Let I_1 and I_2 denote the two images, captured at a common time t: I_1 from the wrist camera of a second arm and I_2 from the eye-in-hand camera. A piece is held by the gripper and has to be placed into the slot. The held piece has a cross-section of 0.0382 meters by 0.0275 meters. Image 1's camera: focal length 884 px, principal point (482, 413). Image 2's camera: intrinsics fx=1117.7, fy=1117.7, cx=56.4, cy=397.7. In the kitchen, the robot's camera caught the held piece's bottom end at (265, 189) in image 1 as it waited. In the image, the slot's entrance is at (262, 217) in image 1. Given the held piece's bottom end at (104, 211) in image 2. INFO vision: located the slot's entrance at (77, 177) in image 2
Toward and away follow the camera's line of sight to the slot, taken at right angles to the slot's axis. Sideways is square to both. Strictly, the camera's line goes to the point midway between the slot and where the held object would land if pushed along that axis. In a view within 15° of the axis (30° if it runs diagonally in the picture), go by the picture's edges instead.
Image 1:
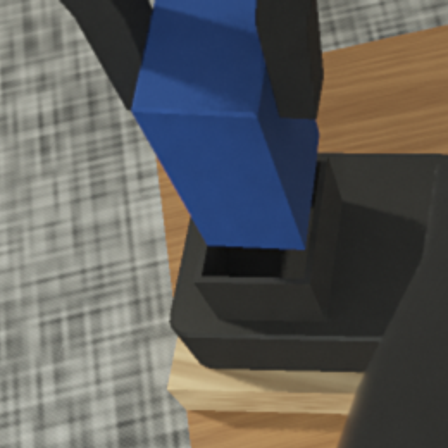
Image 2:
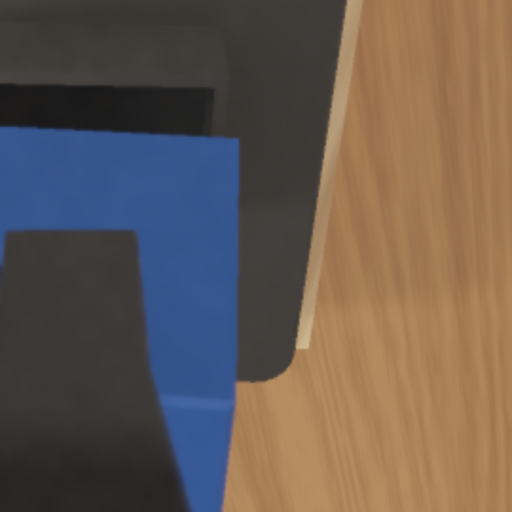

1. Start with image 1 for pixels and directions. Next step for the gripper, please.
Swing the piece's back end 5 deg further from the camera, pivoting on its leading end. Shift the piece 4.1 mm to the left and 2.9 mm nearer to the camera. Then push it straight in.
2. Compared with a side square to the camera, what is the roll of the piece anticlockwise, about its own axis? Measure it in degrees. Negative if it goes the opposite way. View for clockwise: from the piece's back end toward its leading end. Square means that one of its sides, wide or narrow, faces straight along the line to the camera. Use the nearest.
-26
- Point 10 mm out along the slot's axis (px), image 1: (252, 196)
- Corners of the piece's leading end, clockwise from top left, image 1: (229, 133), (317, 137), (303, 248), (211, 244)
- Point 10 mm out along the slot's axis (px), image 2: (74, 206)
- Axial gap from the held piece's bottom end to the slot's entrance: 7.2 mm
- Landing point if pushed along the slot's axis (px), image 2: (105, 190)
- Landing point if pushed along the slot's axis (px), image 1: (272, 204)
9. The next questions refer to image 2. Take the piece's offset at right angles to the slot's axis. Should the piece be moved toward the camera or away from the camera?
toward the camera
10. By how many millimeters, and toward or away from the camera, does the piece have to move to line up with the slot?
2.0 mm toward the camera.
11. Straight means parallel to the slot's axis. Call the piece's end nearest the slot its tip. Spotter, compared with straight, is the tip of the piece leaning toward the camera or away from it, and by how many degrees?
Toward the camera, 4°
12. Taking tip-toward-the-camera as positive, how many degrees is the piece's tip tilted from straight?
4 degrees
